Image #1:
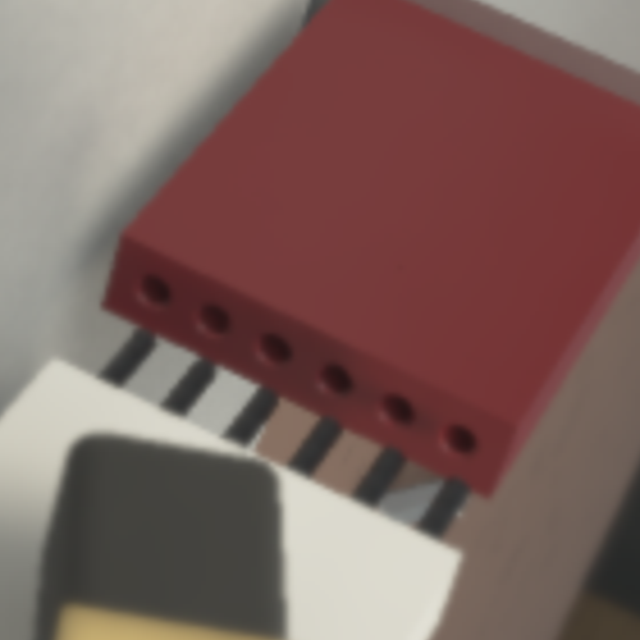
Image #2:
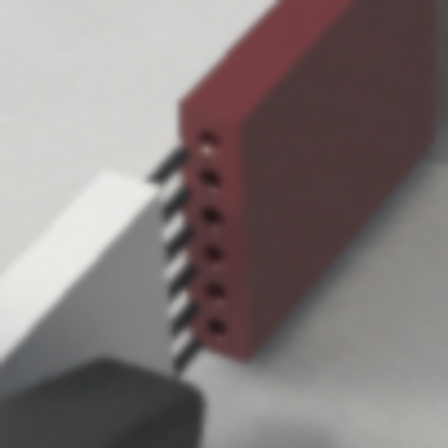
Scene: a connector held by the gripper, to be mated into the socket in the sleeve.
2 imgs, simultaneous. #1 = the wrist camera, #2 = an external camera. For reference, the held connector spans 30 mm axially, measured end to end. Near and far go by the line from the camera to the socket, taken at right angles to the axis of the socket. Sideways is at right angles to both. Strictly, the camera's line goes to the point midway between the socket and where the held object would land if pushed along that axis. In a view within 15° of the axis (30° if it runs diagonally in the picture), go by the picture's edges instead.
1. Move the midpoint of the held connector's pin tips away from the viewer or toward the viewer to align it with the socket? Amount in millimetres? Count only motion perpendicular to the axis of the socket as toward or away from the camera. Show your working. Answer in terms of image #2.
Image #2: tip at (189, 250), socket at (213, 237)
Image #1: tip at (298, 413), socket at (303, 365)
Let g be the gap along the axis, d the offset away from image #2's camera, and s the offset to the right in image #2
s ≈ -0.6 mm
In image #2 it looks 1.8 mm out along the axis: 0.73 g + 0.68 d = 1.8
In image #1 it looks 1.2 mm across the axis (right is positive): -0.95 d - 0.32 s = 1.2
Solving: g = 3.5 mm, d = -1.1 mm
Final answer: 1.1 mm away
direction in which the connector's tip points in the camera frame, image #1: [0.43, -0.42, 0.80]
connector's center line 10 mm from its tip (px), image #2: (119, 328)
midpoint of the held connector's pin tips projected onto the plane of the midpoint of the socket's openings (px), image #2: (213, 224)
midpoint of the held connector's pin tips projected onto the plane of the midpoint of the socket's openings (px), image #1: (324, 377)
